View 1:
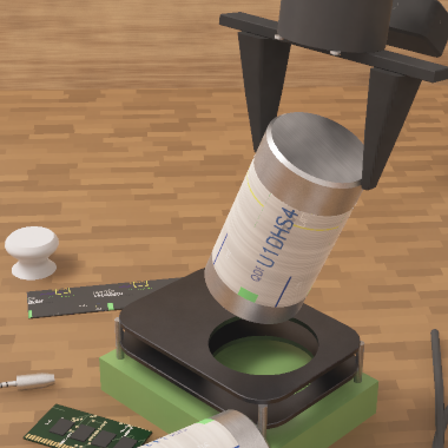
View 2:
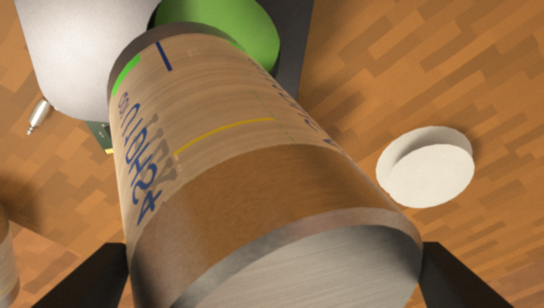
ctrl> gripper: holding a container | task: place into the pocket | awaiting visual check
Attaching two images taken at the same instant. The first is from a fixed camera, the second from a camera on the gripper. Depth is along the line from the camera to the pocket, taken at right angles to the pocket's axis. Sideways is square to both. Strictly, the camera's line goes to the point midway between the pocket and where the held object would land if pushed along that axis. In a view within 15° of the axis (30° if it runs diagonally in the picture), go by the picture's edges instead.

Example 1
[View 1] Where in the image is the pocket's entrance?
(263, 342)
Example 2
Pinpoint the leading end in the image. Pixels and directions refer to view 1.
(253, 287)
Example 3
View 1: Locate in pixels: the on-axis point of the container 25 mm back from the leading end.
(267, 257)
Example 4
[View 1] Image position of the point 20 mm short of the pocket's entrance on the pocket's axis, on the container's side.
(264, 313)
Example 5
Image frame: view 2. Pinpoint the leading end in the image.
(186, 94)
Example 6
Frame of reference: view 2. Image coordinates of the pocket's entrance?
(213, 54)
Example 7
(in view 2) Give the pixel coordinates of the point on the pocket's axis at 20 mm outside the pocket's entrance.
(208, 73)
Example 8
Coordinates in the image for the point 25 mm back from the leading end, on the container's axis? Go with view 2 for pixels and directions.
(200, 124)
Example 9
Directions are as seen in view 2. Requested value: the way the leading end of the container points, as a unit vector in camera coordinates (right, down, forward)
[-0.39, -0.55, 0.74]
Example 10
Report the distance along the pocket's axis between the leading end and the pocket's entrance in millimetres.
36.3 mm
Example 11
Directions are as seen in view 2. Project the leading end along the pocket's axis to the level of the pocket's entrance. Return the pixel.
(199, 58)
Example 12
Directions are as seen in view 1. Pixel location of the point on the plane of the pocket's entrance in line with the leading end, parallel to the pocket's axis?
(252, 339)
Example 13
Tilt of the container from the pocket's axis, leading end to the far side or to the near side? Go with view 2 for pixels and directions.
far side
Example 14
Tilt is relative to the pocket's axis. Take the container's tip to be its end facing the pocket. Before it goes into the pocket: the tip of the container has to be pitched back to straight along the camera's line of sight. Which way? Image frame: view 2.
Toward the lens
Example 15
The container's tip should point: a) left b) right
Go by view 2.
b
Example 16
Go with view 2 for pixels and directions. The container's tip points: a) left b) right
a
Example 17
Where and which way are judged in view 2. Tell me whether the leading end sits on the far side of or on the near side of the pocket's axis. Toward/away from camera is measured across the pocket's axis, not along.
far side
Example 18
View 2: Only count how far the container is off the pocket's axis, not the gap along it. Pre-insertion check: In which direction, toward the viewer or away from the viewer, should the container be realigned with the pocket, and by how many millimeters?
Toward the viewer, 4.4 mm
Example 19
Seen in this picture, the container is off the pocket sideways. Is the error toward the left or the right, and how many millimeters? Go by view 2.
Toward the left, 6.2 mm
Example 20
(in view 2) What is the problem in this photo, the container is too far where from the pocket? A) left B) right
A
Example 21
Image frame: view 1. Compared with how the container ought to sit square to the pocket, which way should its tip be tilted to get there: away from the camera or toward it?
Toward it
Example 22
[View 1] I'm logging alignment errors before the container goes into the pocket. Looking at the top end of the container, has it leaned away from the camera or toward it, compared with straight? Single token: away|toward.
toward
